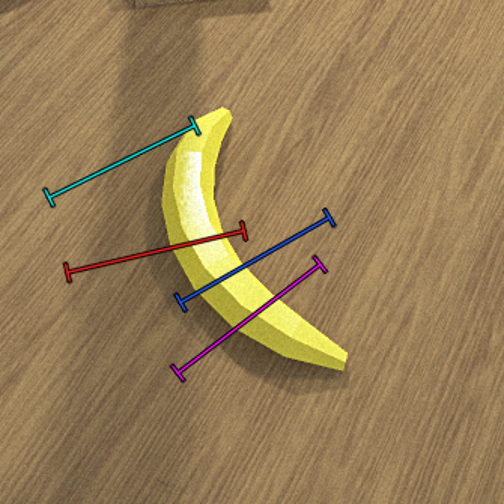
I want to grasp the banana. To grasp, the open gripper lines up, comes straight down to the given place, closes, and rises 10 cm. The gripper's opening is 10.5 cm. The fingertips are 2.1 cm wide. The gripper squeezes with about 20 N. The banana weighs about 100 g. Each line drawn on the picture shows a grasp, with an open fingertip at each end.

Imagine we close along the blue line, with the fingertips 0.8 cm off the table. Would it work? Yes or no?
Yes
